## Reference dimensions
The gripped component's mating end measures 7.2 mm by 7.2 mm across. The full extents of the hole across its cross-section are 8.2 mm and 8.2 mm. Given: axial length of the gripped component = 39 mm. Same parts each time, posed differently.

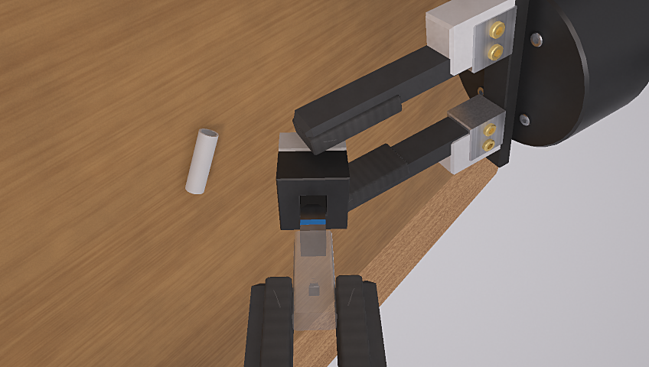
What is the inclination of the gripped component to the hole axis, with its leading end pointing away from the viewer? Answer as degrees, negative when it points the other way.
0

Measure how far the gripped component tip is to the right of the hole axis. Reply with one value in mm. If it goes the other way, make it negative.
-0.3

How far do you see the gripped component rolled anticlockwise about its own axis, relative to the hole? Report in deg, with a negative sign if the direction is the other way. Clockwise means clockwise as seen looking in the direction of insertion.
0

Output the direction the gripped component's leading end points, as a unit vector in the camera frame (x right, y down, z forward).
[-0.03, -0.65, 0.76]

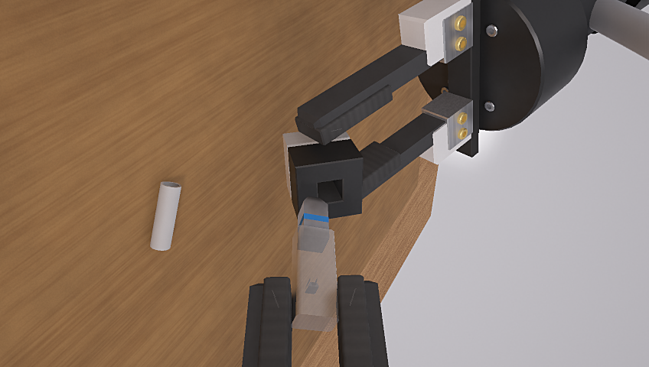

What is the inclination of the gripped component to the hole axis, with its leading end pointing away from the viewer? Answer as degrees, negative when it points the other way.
-11

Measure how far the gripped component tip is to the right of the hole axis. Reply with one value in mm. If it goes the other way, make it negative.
-6.2

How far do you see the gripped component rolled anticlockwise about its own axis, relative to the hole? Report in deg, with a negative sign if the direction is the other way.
-16

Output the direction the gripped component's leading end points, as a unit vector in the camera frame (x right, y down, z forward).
[-0.03, -0.73, 0.69]

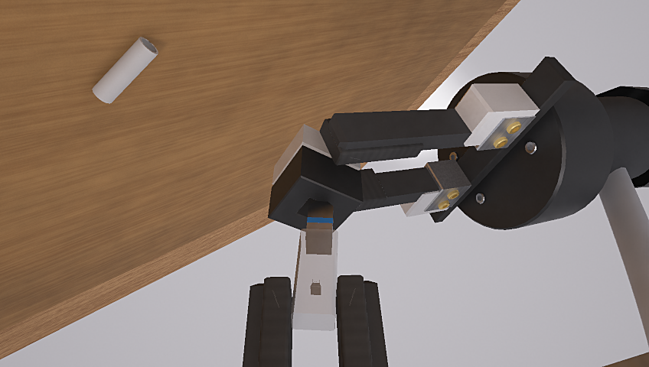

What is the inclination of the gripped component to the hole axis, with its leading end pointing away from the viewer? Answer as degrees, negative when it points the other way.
2

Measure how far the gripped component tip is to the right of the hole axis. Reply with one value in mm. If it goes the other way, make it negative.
2.2

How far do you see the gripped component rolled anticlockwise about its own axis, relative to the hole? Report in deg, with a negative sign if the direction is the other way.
31

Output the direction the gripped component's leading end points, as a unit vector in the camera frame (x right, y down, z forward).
[0.05, -0.68, 0.73]
